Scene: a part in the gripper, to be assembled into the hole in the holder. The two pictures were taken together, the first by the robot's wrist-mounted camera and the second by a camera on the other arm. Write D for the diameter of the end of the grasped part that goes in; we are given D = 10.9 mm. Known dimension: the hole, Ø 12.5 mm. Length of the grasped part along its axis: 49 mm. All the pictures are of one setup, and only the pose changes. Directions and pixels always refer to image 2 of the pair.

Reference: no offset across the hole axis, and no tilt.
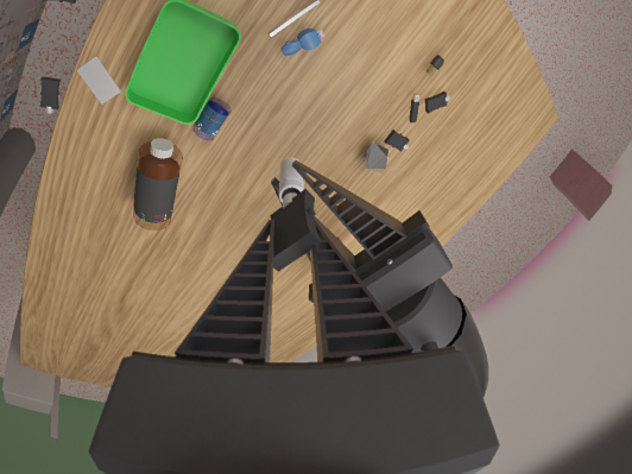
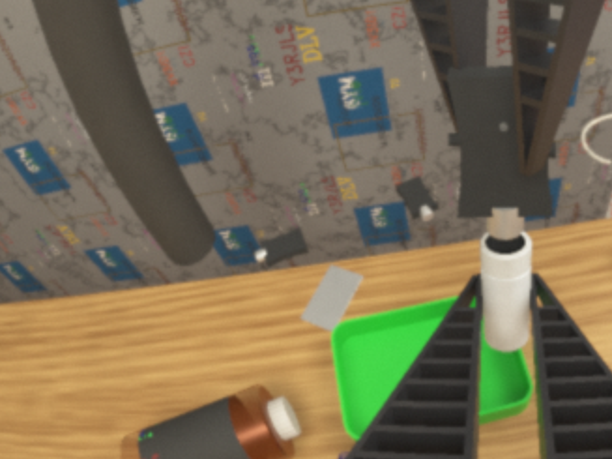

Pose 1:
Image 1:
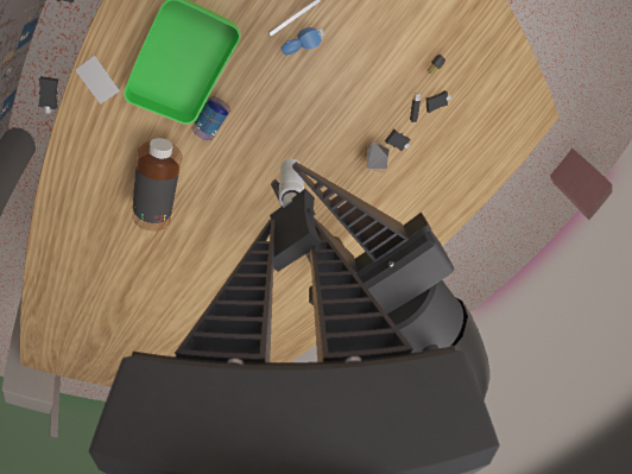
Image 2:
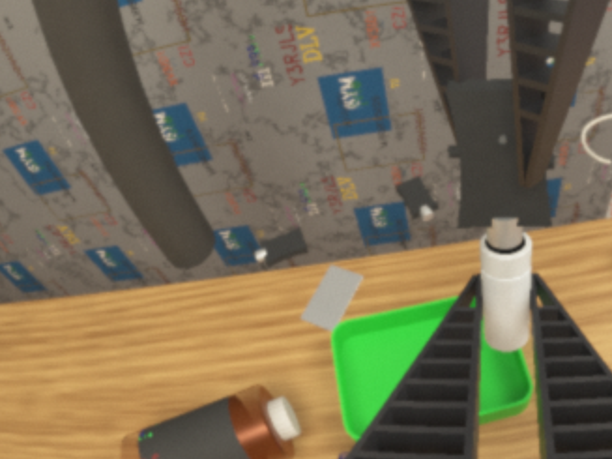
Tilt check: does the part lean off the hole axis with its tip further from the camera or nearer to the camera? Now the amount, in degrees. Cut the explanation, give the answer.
0°
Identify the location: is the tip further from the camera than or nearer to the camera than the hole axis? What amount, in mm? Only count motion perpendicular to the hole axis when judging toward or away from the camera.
Further, 0.1 mm
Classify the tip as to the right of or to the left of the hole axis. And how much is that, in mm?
Left, 0.2 mm
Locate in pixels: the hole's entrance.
(505, 242)

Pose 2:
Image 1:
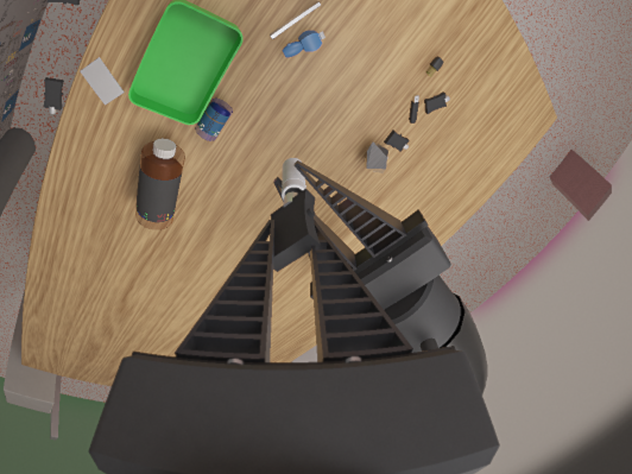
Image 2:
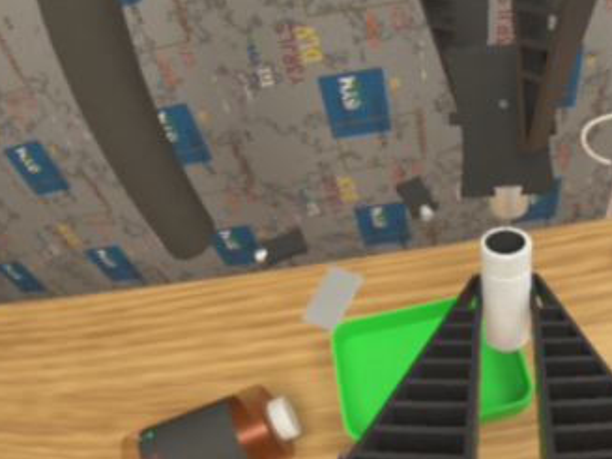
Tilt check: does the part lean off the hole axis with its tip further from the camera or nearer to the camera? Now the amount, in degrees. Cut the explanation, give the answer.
0°
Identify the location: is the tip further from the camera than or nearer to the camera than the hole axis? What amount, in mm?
Further, 3.1 mm
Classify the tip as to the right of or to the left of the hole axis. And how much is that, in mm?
Right, 1.2 mm
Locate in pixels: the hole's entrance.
(505, 242)

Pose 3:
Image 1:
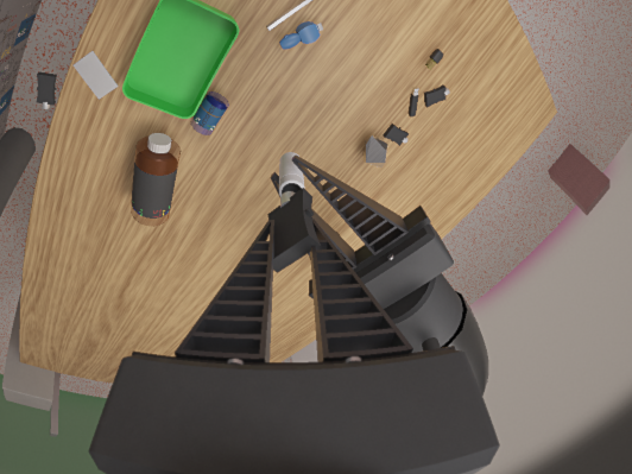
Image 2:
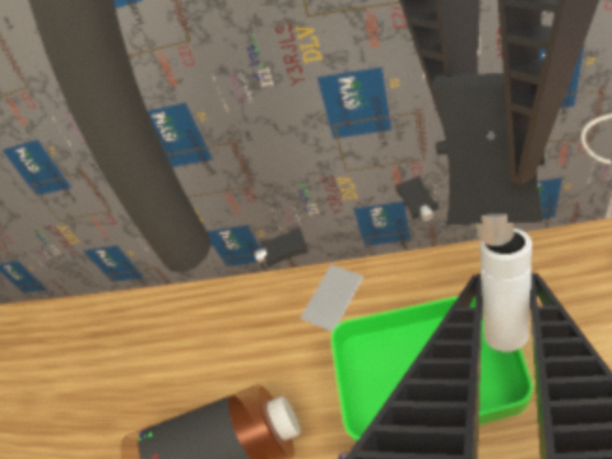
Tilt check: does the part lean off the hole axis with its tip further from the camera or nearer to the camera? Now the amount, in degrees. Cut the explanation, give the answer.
Further, 2°
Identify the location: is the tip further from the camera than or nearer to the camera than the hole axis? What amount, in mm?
Nearer, 0.8 mm
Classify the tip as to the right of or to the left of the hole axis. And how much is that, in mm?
Left, 2.9 mm
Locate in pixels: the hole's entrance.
(505, 242)

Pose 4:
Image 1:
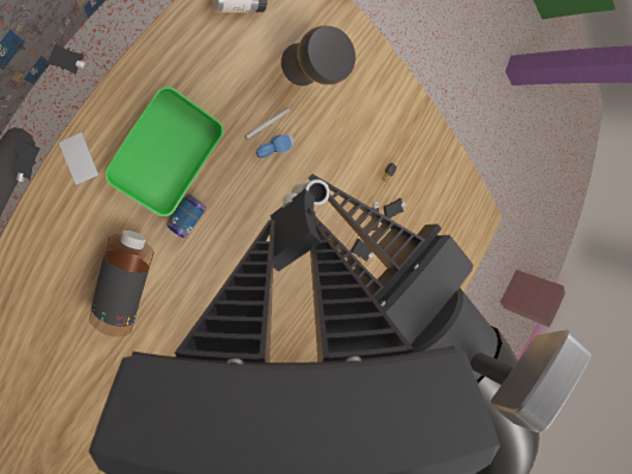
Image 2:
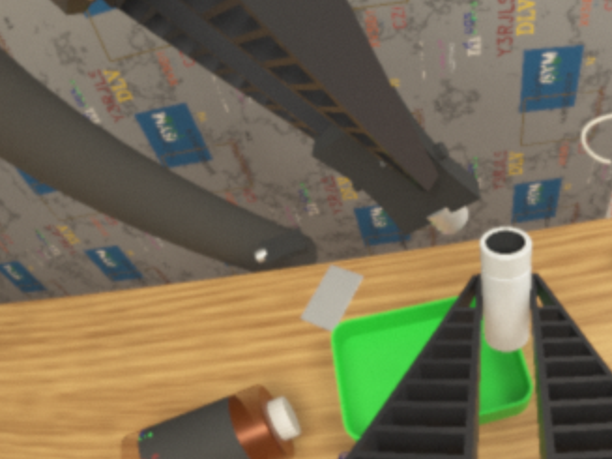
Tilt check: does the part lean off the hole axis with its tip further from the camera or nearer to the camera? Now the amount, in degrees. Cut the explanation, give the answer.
Further, 16°
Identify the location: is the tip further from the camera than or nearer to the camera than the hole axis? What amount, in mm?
Further, 8.6 mm
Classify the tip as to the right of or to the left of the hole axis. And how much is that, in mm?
Left, 15.4 mm
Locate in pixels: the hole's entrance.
(505, 242)

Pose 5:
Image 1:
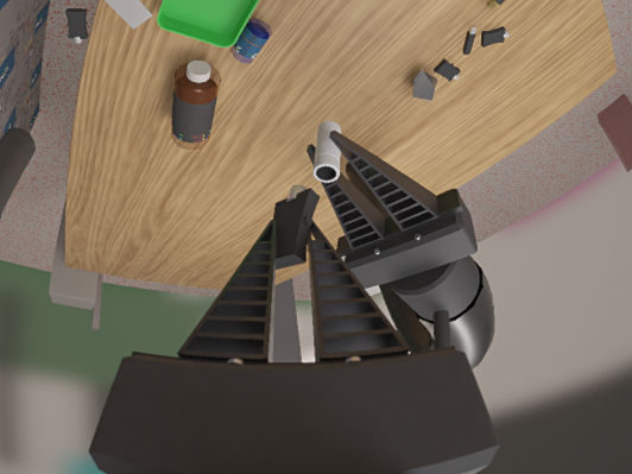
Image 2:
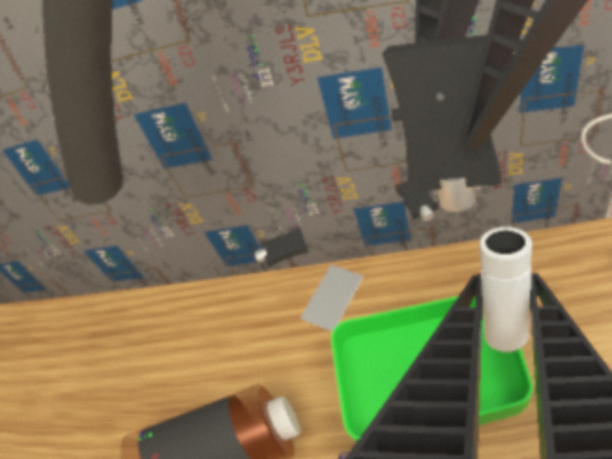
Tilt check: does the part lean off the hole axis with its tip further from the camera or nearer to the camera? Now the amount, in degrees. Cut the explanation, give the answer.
Nearer, 3°
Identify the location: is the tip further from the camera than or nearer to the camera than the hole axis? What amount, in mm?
Further, 6.7 mm
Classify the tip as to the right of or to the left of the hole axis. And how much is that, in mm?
Left, 13.7 mm
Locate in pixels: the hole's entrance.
(505, 242)
